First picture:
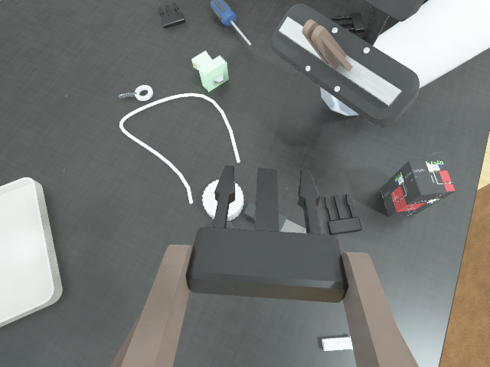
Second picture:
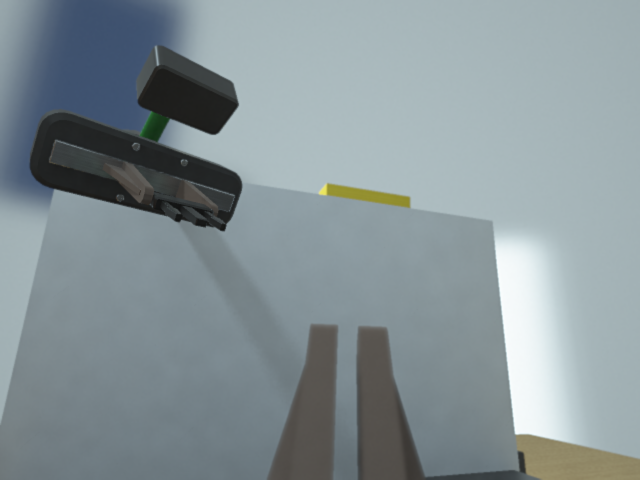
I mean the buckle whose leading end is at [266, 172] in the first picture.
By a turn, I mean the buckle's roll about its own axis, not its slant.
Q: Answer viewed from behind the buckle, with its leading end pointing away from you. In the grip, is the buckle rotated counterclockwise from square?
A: No
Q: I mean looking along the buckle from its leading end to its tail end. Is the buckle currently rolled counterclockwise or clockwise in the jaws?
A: Counterclockwise
